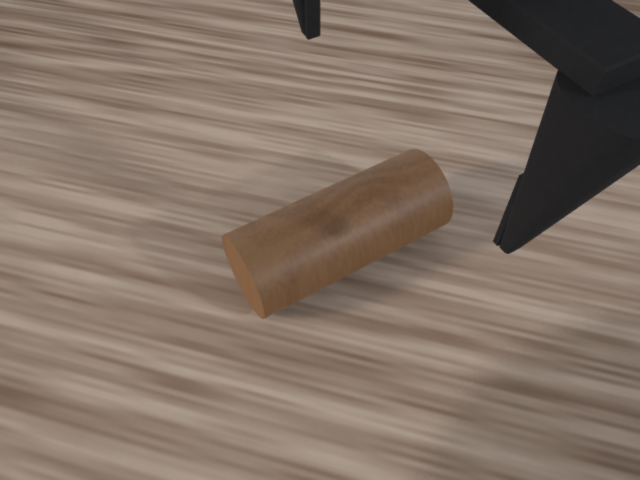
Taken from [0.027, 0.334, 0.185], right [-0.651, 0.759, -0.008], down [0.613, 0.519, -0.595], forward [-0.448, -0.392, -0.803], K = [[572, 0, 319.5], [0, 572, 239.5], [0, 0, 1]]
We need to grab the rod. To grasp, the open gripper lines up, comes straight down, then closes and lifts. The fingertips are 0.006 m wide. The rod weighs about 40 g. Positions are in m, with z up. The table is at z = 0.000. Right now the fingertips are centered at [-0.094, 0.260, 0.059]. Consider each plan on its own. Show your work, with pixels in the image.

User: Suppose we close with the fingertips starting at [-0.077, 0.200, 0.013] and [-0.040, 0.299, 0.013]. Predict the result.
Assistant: Open fingertips: [240, 163] and [377, 373]
Their height above the table: 0.013 m
Way in: clear.
The fingers overlap it by 0.019 m from their tips.
Width at the pads: 0.032 m
Once gripped, the pads press on it head-on.
Weight: about 40 g
Center of mass: [339, 230], 0.017 m horizontally from the middle of where it's gripped
The pads can hold that.
Answer: It's held firmly, and lifts cleanly.

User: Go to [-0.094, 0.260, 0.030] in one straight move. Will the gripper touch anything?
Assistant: Path of the gripper's tip: [393, 123] to [385, 184]
Height above the table: 0.059 m to 0.030 m
Nothing is in the way.
Answer: No.

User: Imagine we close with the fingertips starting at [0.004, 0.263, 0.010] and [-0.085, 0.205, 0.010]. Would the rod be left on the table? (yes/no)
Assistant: Open fingertips: [200, 407] and [263, 164]
Their height above the table: 0.010 m
Way in: clear.
The fingers overlap it by 0.022 m from their tips.
They meet a corner or a slope.
That's too steep for friction to hold.
Answer: yes

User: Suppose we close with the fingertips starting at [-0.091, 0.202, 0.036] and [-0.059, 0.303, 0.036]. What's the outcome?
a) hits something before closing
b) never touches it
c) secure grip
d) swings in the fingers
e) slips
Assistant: Open fingertips: [262, 105] and [432, 304]
Their height above the table: 0.036 m
Way in: clear.
Between the pads: nothing. They close 0.004 m short of it.
Answer: b
